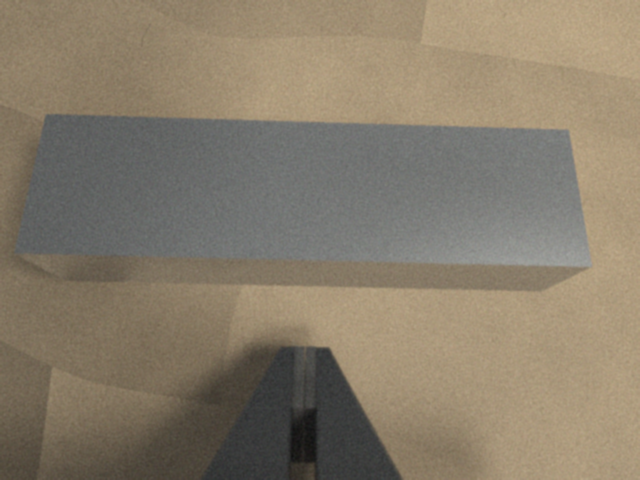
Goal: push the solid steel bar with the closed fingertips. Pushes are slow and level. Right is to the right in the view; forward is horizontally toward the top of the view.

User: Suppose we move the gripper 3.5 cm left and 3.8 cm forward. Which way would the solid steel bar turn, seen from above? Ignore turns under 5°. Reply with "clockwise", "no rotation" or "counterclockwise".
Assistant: clockwise

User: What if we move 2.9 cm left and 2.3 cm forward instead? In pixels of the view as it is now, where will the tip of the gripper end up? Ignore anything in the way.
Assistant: (188, 277)

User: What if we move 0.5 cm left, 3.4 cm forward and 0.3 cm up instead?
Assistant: (286, 233)
